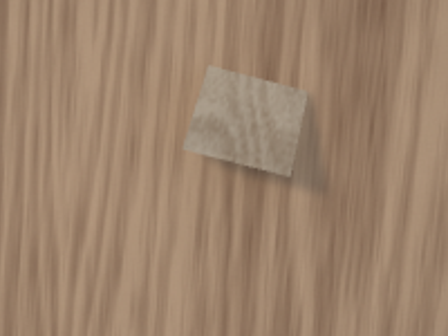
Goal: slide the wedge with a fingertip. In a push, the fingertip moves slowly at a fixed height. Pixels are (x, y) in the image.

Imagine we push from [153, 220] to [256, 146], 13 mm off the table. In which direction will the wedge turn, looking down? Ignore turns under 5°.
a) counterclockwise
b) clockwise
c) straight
a
